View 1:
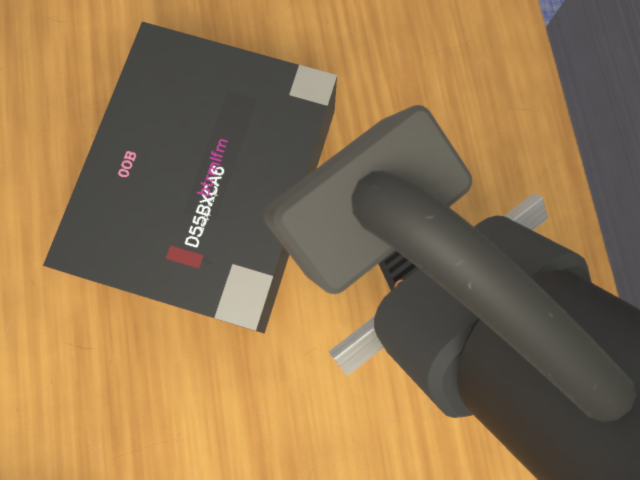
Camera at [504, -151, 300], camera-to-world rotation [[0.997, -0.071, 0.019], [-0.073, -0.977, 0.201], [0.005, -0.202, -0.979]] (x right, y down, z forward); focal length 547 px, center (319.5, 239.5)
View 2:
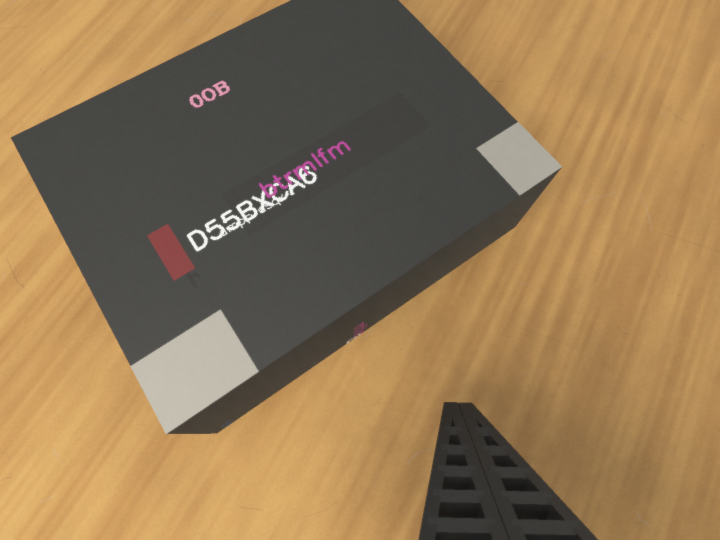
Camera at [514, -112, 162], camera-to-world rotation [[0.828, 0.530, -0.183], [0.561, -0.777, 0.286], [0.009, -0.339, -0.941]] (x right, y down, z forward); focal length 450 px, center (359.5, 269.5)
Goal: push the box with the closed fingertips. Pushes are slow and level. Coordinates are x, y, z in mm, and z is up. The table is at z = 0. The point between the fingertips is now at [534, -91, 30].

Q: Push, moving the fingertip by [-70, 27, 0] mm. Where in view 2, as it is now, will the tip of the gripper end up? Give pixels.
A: [312, 210]

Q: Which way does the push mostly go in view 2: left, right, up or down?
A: up

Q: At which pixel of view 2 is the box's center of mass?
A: [293, 187]

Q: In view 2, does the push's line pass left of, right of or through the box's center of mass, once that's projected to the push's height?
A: Through it

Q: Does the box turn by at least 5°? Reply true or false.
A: false

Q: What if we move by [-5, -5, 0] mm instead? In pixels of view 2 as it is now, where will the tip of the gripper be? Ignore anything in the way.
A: [431, 411]

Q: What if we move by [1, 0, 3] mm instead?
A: [461, 408]
